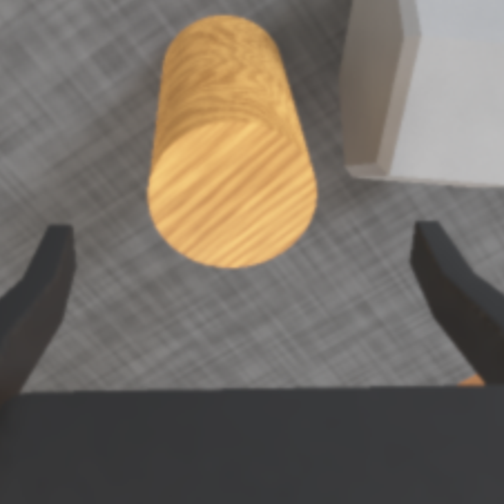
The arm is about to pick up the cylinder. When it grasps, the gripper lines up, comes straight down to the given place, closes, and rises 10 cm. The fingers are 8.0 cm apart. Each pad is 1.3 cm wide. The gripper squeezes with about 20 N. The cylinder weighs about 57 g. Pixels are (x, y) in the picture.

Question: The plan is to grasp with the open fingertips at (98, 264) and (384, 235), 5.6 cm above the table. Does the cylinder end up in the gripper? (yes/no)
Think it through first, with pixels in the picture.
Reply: Way in: clear.
Between the pads: nothing. They close 0.6 cm to the side of it.
Answer: no
